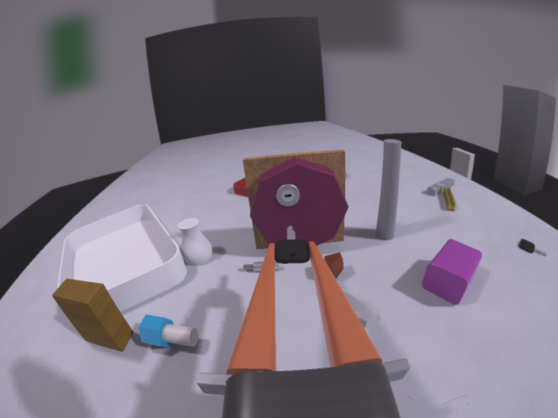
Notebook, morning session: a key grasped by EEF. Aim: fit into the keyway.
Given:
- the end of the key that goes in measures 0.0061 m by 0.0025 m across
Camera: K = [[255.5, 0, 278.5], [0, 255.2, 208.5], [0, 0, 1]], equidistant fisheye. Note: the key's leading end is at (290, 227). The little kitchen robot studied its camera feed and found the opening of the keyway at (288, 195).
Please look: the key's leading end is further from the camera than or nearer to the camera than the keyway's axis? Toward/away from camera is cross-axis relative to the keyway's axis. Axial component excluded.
Further
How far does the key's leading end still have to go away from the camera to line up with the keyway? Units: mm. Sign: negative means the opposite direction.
-9
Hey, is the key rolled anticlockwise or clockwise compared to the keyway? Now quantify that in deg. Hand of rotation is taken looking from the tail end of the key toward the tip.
Unclear from this view: probably between 9 deg clockwise and 30 deg anticlockwise. A closer look or another angle would help.
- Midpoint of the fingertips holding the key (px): (291, 246)
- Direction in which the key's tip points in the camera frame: [0.01, -0.44, 0.90]
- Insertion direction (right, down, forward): [-0.02, -0.44, 0.90]
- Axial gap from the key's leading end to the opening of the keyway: 43 mm
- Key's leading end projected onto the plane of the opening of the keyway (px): (288, 204)
